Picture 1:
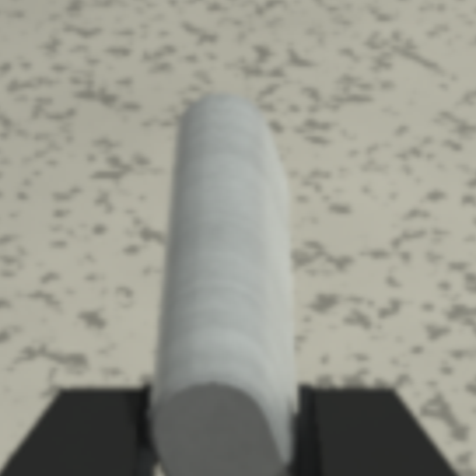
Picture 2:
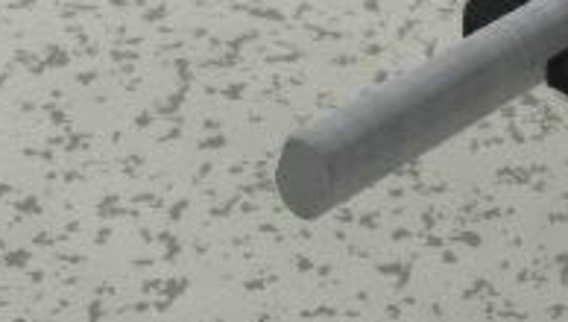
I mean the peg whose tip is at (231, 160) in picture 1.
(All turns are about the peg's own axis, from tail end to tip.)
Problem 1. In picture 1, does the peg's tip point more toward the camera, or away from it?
Away
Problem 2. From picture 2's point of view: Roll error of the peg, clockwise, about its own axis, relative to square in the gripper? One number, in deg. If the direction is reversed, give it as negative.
18.4
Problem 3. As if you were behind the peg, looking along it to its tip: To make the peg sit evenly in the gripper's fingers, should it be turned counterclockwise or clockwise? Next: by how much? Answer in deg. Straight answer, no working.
Clockwise, 18.4°
